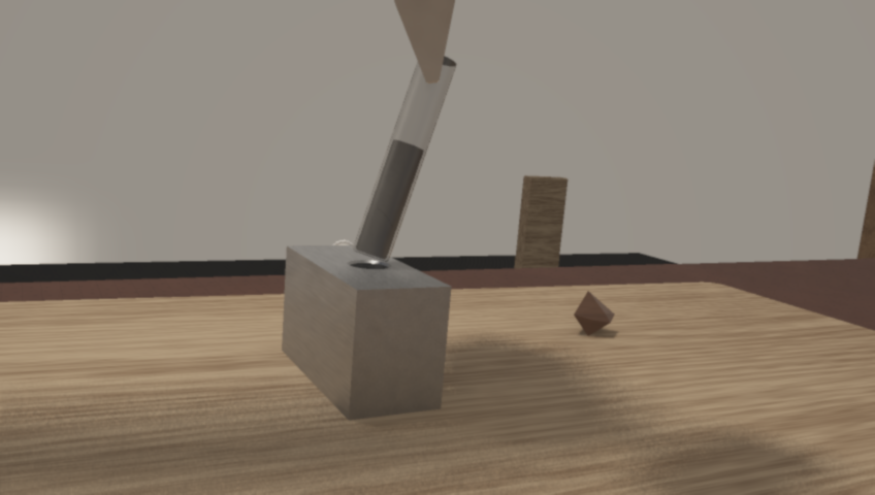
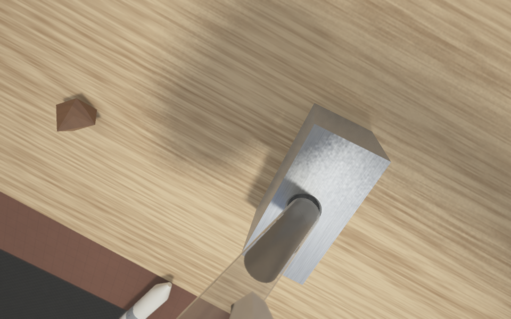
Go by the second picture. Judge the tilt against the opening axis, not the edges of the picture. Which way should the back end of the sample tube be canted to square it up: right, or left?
It should be canted right.
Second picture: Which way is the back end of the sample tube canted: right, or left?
It's canted left.
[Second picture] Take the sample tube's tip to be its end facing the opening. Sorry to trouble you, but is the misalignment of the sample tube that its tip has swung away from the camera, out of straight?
Yes
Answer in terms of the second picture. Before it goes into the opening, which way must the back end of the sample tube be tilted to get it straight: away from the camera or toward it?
The back end must be tilted 6° away from the camera.
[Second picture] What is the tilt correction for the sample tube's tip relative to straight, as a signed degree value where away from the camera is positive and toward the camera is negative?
-6°
